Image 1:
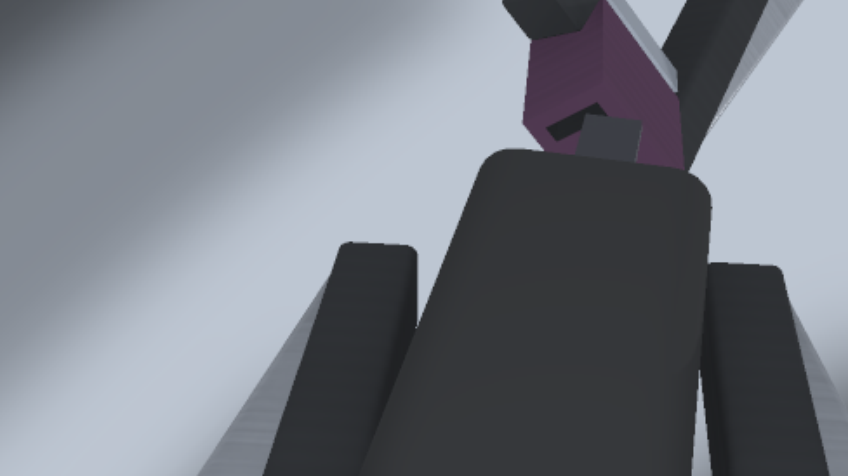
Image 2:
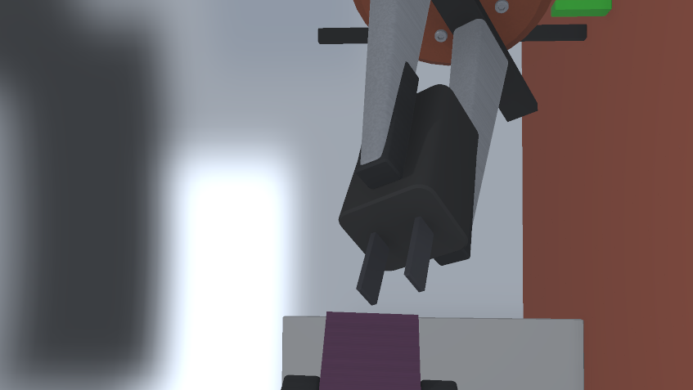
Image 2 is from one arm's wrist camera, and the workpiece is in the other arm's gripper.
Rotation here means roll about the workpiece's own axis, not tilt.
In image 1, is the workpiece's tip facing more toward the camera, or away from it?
away
